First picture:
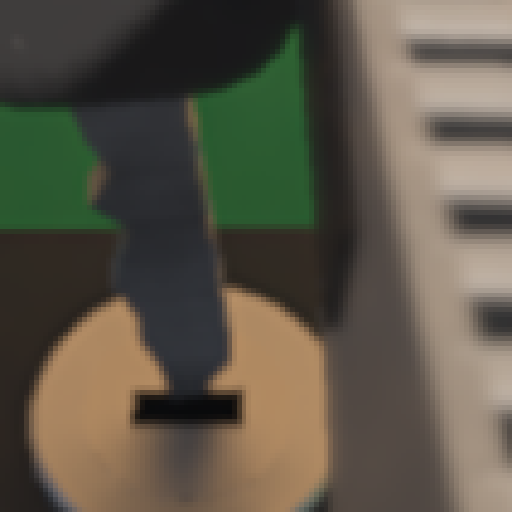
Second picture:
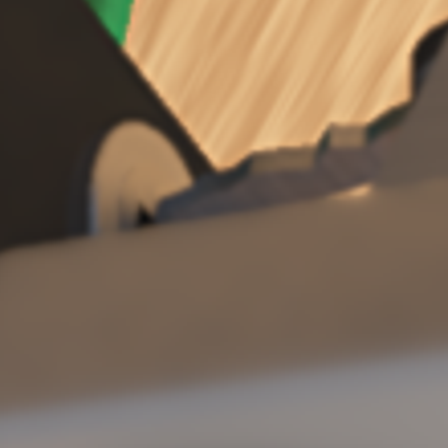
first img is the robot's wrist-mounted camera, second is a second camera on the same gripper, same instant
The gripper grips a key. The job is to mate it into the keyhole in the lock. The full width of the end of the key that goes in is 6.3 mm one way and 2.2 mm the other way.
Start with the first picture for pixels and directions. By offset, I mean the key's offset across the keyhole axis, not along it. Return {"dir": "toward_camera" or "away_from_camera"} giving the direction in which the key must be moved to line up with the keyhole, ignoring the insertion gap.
{"dir": "toward_camera"}
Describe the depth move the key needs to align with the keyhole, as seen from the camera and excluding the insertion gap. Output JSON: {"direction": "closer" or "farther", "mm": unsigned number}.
{"direction": "closer", "mm": 1.8}
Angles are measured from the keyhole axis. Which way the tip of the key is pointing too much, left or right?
It points too much to the right.
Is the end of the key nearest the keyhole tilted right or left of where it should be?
right
